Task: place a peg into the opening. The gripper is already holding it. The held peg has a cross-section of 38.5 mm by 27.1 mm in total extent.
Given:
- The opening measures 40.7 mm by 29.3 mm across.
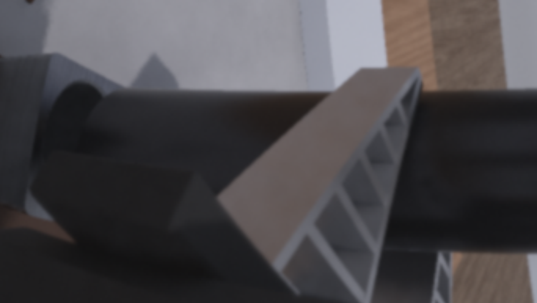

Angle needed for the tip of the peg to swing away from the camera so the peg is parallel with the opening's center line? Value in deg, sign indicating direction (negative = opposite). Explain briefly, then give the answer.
If it were straight, the peg would be seen about 39° from end-on
It's seen about 41° from end-on
Its tail end leans 41 - 39 = 2° further from the camera, so its tip points nearer to the camera
So: 2
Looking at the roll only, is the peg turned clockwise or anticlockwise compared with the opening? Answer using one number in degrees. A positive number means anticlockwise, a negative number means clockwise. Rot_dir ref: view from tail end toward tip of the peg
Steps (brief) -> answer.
Across its tip, its midline runs from (85, 198) to (146, 99)
Matched to the opening, that would run from (108, 212) to (128, 81)
So it's rolled about 29° clockwise
So: -29
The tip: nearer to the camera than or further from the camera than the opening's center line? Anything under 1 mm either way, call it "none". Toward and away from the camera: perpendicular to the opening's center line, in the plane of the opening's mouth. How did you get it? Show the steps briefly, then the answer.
Tip at (116, 145), opening at (80, 146)
Gap along the axis ≈ 23.4 mm
Pushed straight in, it lands at (73, 142)
Its miss has a component of 7.4 px nearer to the camera
Scale that way ≈ 2.38 px/mm
Offset = 7.4 / 2.38 = 3.1 mm
So: Nearer
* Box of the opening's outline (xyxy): [44, 82, 114, 212]
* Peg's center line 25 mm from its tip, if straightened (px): (173, 149)
